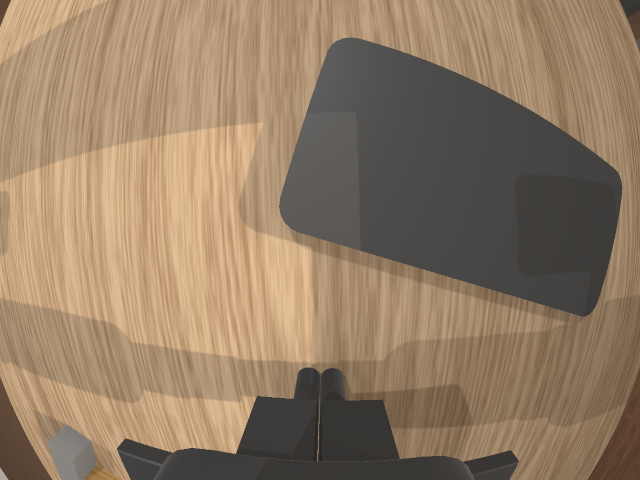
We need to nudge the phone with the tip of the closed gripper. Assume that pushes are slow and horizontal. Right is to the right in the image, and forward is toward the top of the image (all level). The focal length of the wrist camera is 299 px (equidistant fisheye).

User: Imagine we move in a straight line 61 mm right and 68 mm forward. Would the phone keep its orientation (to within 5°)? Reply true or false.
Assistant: true

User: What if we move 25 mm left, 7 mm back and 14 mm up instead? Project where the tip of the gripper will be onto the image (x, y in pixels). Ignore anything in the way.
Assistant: (256, 415)
